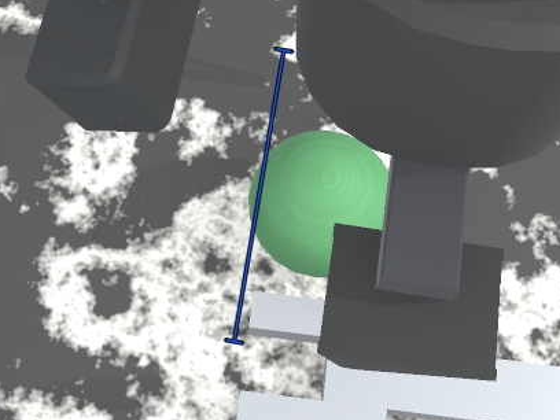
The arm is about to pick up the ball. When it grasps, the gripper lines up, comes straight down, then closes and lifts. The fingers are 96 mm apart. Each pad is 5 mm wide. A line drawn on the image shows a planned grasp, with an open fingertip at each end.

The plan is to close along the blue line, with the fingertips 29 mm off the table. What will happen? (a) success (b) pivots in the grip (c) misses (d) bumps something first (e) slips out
e
